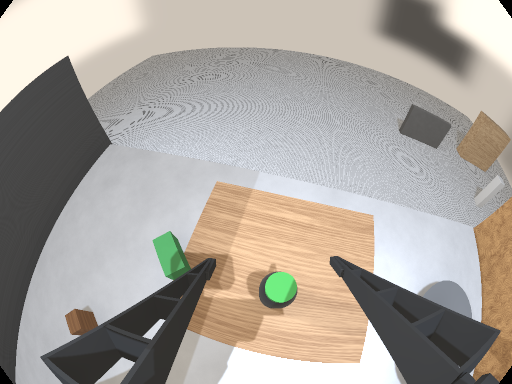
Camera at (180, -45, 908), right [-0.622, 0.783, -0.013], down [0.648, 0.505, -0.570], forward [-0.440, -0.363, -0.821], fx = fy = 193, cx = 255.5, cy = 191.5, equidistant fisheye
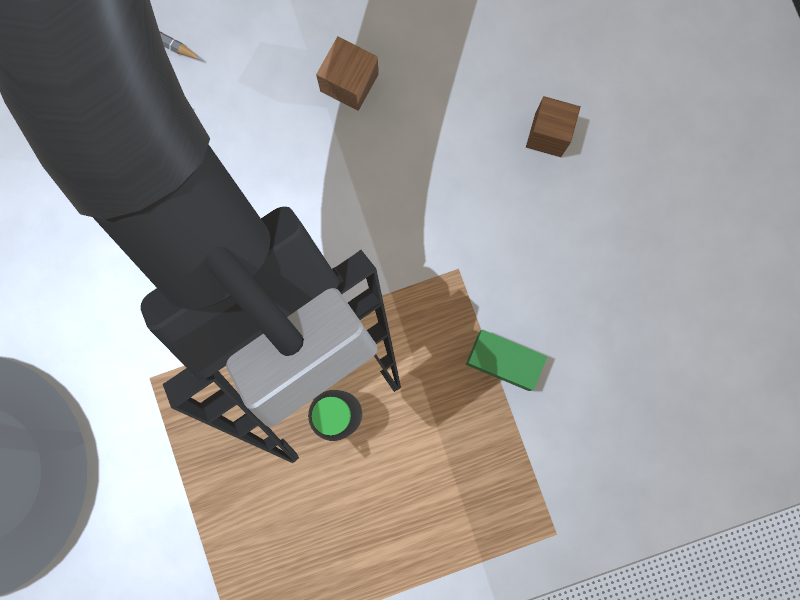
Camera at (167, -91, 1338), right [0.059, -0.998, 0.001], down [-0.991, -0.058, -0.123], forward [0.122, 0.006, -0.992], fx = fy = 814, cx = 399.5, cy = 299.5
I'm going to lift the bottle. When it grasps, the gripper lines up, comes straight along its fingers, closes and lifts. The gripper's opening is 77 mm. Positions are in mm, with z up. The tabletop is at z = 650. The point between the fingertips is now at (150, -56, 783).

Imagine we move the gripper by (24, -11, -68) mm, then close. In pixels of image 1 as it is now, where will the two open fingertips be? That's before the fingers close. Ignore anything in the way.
(206, 288) and (284, 290)

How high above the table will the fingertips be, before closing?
64 mm

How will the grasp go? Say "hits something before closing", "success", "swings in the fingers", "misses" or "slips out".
hits something before closing

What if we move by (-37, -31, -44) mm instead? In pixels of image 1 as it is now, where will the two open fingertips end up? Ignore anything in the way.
(228, 225) and (306, 224)

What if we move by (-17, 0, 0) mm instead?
(233, 243) and (340, 240)
